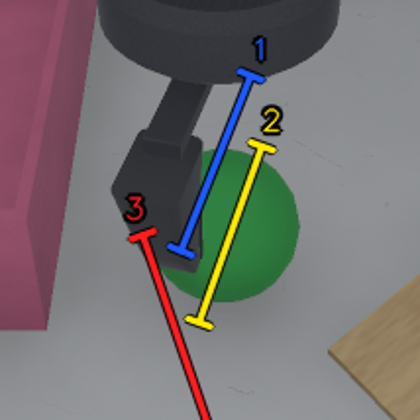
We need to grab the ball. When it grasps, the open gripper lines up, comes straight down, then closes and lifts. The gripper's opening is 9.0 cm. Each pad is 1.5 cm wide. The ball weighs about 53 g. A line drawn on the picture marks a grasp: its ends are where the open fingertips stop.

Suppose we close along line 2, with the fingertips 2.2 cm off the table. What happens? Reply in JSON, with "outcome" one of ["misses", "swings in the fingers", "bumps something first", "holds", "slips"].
{"outcome": "holds"}
